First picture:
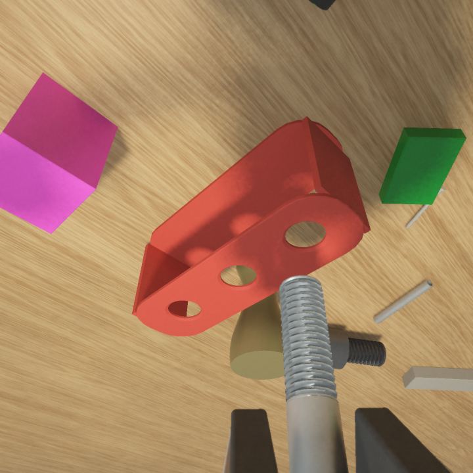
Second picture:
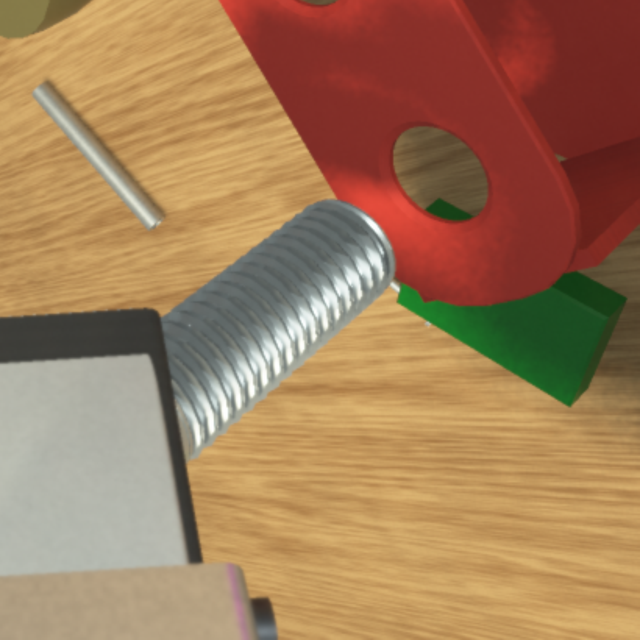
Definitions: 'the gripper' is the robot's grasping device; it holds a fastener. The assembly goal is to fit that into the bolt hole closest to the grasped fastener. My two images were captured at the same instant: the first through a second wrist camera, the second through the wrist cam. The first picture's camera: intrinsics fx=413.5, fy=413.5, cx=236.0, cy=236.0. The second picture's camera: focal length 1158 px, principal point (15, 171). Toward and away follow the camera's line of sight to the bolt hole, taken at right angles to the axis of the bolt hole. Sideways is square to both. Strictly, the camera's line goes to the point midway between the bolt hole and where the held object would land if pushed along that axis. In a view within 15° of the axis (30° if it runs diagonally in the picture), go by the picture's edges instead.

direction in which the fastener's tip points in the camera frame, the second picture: [0.73, -0.44, 0.53]
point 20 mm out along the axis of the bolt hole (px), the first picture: (311, 275)
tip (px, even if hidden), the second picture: (348, 246)
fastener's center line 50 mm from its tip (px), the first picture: (314, 428)
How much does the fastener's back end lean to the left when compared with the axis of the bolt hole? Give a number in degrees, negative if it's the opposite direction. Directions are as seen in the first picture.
1
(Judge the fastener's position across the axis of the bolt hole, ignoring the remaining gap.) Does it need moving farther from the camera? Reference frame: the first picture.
Yes.
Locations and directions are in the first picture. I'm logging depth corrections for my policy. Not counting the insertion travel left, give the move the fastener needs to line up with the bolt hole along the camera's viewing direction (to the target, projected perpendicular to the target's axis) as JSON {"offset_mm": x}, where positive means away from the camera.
{"offset_mm": 4.0}
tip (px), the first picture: (300, 287)
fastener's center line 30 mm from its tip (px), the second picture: (212, 357)
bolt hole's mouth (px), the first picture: (305, 237)
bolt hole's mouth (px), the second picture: (433, 178)
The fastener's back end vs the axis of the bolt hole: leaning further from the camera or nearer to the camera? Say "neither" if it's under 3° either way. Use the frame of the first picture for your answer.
neither
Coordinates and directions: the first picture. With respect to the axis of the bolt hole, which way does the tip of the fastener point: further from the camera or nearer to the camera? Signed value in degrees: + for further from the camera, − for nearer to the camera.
1
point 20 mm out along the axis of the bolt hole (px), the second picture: (357, 239)
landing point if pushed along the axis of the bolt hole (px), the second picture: (456, 159)
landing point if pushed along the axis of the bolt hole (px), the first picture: (293, 232)
